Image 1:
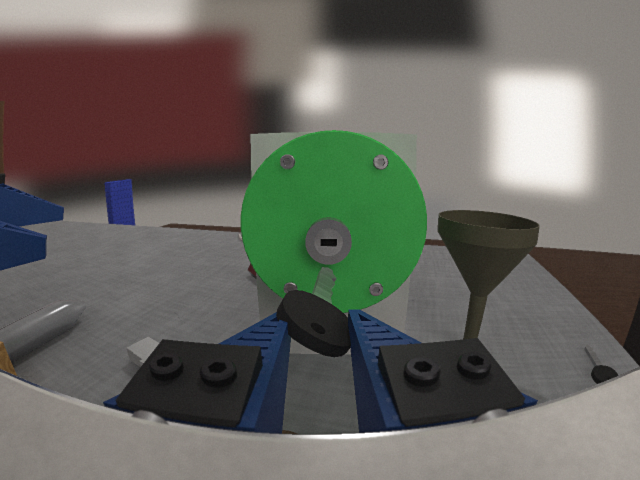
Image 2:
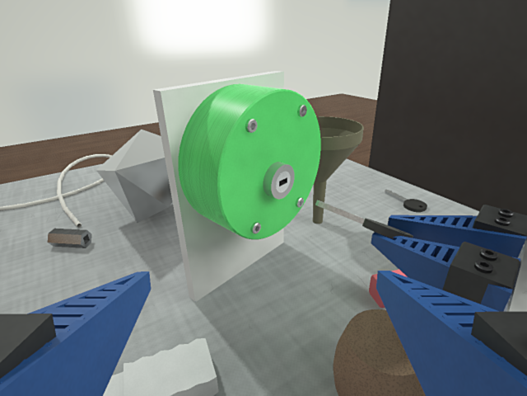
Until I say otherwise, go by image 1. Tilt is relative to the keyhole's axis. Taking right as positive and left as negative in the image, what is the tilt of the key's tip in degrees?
3°
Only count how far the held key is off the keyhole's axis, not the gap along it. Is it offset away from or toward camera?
Away
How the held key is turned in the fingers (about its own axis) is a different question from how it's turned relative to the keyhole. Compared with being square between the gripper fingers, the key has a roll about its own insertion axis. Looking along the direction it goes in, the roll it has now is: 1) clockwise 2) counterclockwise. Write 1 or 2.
1
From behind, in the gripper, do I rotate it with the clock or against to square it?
against
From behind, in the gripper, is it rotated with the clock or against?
with
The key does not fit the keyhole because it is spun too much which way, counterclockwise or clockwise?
clockwise
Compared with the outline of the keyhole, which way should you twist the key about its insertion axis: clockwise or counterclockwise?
Twist it counterclockwise.
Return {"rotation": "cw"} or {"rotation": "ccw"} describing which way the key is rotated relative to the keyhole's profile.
{"rotation": "cw"}
